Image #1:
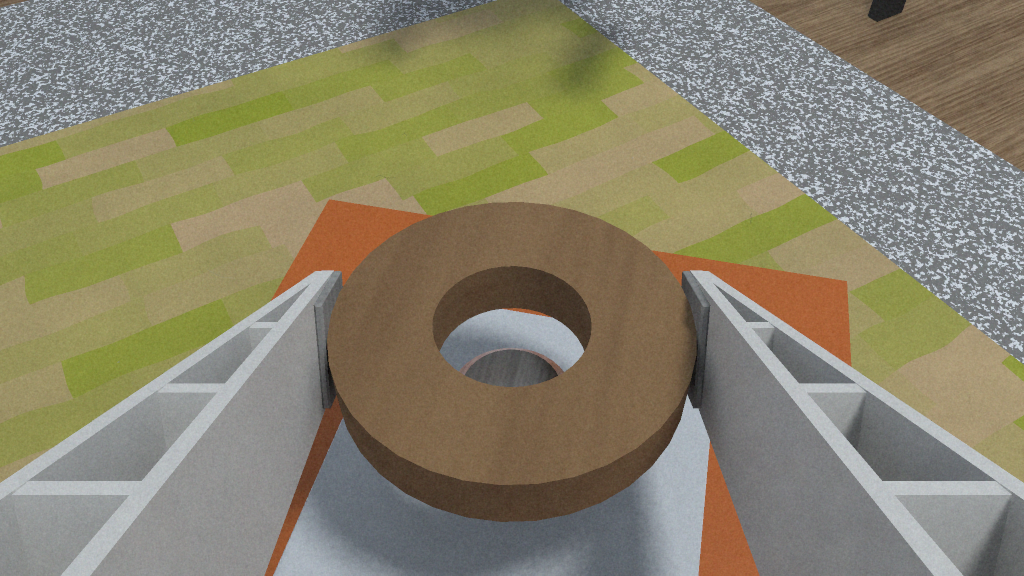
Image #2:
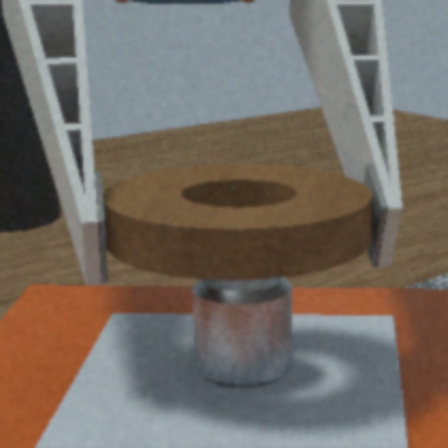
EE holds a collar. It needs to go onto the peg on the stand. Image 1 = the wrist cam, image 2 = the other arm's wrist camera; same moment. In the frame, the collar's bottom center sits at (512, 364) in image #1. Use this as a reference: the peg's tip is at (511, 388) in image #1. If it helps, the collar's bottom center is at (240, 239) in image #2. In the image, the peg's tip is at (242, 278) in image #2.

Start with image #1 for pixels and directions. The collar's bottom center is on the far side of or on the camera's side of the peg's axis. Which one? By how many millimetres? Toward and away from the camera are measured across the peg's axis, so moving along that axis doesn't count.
camera's side, 1 mm
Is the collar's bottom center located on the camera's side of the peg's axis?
yes
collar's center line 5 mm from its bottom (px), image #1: (512, 343)
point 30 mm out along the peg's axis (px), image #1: (511, 256)
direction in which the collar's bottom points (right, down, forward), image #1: [0.00, 0.68, 0.73]
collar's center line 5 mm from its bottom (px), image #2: (239, 215)
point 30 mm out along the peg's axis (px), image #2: (239, 133)
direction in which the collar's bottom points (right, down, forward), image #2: [-0.03, 0.95, 0.31]
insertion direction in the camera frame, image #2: [-0.03, 0.95, 0.31]
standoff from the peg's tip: 8 mm
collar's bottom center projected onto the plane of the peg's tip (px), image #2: (241, 276)
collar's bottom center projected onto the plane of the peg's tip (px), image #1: (512, 394)
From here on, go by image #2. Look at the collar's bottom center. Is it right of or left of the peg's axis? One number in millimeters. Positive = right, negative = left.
0
